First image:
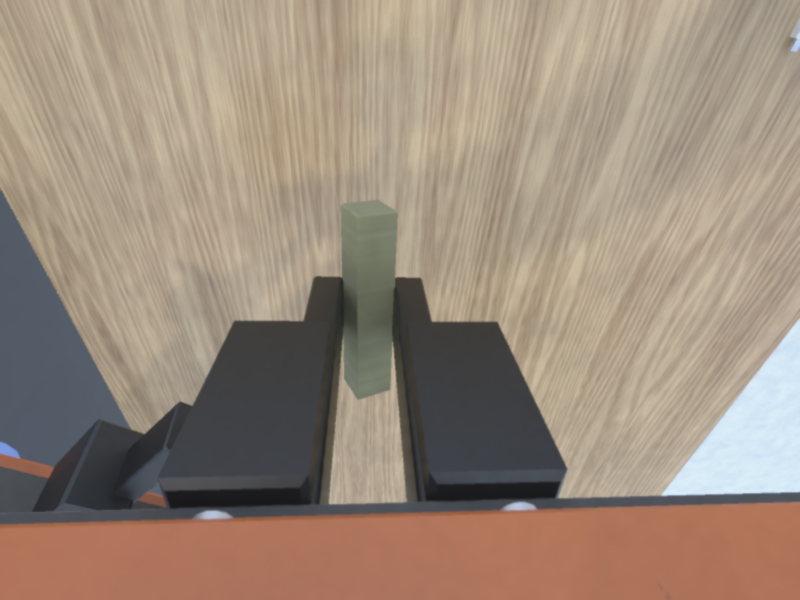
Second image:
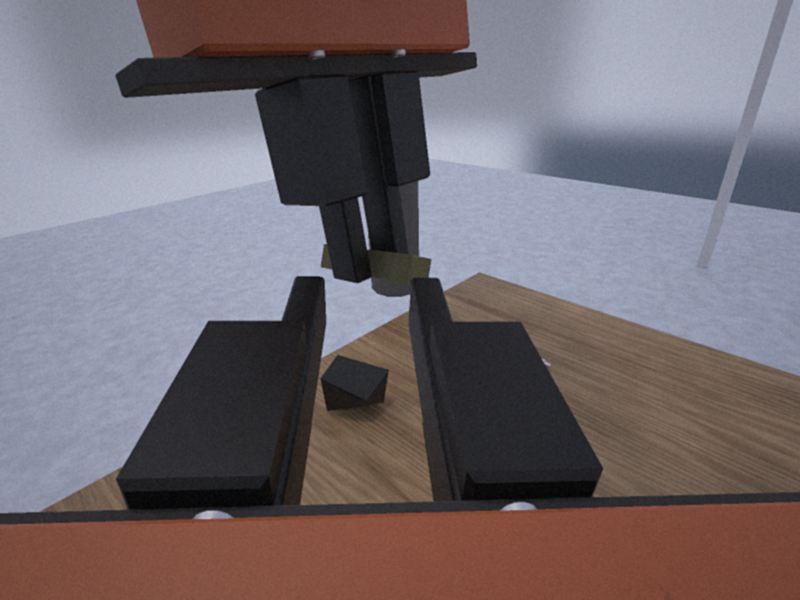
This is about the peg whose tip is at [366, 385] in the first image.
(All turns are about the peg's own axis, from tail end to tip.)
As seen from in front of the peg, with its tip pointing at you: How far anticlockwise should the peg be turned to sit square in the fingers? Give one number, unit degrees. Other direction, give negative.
24

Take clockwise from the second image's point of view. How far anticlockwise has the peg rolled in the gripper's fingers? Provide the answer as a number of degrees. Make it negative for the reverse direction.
-24

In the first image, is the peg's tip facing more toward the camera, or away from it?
Away

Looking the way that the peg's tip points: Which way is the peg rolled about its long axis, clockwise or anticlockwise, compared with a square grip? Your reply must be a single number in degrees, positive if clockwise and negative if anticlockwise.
-24
